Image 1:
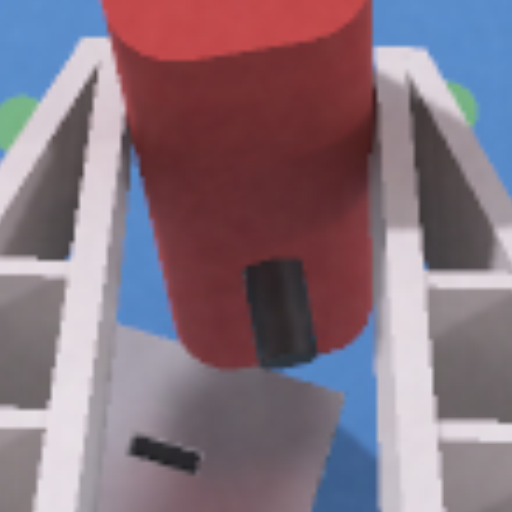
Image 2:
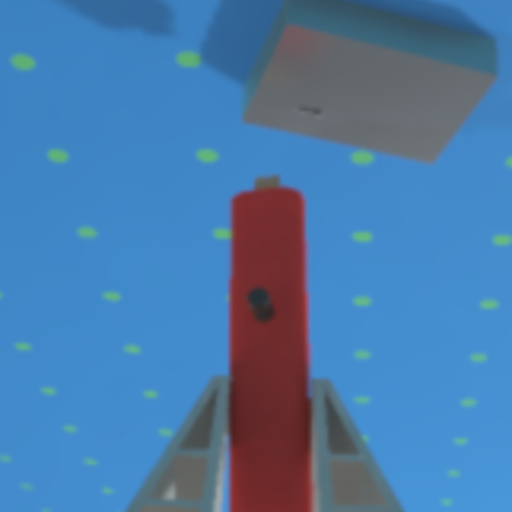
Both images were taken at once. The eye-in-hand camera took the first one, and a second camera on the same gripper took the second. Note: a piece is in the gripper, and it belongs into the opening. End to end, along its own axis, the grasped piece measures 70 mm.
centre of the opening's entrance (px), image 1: [164, 453]
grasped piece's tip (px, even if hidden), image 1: [273, 317]
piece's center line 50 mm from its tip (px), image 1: [248, 90]
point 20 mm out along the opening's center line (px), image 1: [170, 374]
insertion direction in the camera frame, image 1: [-0.06, 0.37, 0.93]
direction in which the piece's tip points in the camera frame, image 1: [0.01, 0.33, 0.94]
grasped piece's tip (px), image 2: [267, 177]
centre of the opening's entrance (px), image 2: [309, 110]
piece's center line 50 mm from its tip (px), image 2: [270, 443]
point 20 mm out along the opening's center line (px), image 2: [304, 208]
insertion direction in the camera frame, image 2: [0.05, -0.90, 0.43]
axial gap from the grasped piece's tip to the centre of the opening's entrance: 10.0 mm
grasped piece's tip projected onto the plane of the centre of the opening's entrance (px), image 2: [270, 131]
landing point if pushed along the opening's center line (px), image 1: [267, 358]
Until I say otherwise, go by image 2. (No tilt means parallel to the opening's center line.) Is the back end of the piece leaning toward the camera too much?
Yes
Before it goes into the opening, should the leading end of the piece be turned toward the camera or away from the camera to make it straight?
toward
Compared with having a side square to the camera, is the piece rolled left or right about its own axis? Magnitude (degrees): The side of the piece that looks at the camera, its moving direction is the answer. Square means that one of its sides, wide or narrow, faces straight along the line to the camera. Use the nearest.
Can't tell exactly from this view: probably between 17° left and 34° right. A closer look or another angle would help.
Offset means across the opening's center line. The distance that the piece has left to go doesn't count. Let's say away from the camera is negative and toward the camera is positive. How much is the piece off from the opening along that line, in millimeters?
-6.8 mm
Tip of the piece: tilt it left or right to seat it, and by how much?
Right by 4°
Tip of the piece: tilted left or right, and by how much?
Left by 4°
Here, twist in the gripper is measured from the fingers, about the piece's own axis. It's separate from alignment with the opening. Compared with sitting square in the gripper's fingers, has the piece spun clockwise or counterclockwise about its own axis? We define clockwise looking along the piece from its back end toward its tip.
counterclockwise
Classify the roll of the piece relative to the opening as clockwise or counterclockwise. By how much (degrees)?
counterclockwise, 26°
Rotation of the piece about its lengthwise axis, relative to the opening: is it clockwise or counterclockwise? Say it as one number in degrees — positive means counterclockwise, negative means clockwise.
26
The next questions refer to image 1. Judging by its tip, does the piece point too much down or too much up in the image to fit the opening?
up
